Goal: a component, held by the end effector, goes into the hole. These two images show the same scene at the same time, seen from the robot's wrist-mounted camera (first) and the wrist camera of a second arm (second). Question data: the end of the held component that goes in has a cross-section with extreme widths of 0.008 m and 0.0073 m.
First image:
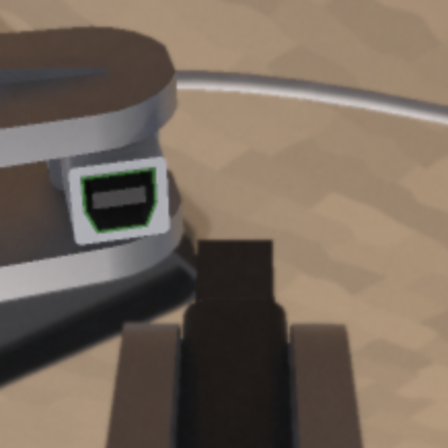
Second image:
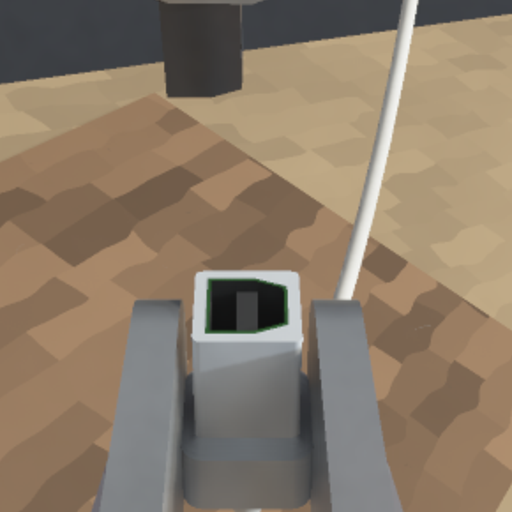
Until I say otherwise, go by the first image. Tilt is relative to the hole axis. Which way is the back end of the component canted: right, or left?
It's canted left.

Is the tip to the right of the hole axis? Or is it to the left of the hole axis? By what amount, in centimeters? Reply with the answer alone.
1.02 cm right

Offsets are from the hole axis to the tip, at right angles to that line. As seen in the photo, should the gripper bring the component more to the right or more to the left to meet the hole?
It should bring it more to the left.

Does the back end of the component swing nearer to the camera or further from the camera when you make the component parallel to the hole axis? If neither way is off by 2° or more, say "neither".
Further

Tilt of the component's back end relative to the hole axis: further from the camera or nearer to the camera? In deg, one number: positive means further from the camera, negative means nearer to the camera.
-4

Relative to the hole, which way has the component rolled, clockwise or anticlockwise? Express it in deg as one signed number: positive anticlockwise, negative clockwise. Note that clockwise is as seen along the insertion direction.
-1

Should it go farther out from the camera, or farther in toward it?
Farther out from the camera, 2.0 mm.

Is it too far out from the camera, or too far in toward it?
Too far in toward the camera, 2.0 mm.
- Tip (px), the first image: (235, 266)
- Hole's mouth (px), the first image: (120, 201)
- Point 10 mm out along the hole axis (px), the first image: (133, 248)
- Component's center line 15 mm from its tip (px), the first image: (235, 354)
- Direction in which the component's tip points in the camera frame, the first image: [-0.01, -0.54, 0.84]
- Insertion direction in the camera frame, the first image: [-0.23, -0.54, 0.81]
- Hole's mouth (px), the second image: (247, 305)
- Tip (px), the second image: (205, 72)
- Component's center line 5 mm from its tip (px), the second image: (203, 32)
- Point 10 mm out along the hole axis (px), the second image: (247, 224)
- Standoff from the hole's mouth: 2.18 cm
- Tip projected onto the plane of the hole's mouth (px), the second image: (209, 251)
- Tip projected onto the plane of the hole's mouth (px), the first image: (196, 162)

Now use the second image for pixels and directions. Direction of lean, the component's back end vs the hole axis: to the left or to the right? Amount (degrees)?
1° left
